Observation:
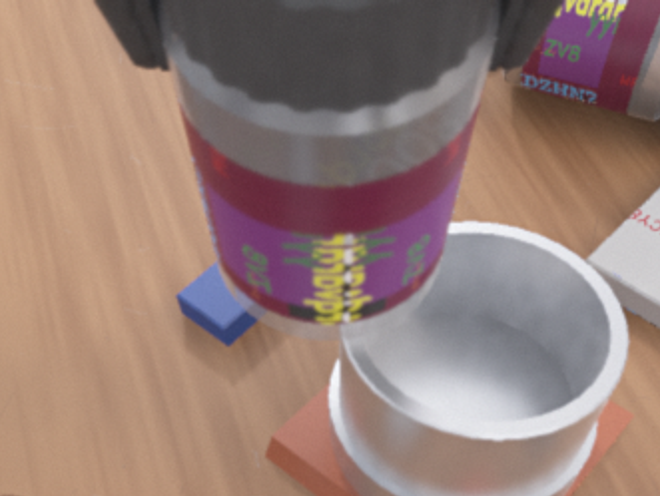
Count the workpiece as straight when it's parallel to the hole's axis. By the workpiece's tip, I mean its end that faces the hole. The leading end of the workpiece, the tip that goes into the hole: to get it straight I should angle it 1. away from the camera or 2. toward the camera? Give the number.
2
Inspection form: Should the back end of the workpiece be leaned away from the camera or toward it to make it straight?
The back end should be leaned 12° away from the camera.
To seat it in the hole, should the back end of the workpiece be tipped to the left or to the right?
left
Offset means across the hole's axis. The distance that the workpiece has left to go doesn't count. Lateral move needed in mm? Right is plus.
30 mm
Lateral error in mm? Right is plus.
-30 mm
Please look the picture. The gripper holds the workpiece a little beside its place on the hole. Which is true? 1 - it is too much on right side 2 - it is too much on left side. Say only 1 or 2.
2
